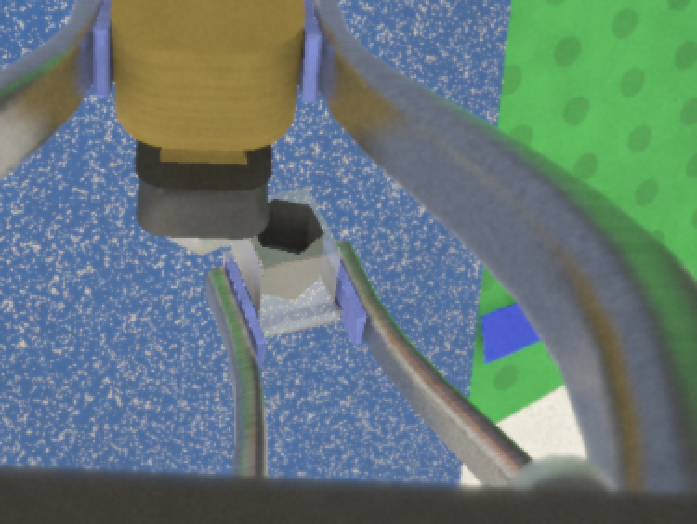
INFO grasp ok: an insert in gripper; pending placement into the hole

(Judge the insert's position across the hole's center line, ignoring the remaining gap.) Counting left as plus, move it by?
-16.7 mm
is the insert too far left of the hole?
yes
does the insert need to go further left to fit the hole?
no
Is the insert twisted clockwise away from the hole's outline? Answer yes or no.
Yes
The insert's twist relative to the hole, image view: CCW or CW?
CW
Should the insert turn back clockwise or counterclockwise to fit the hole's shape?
counterclockwise
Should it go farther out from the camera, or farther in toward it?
Farther out from the camera, 25.8 mm.
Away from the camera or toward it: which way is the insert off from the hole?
toward
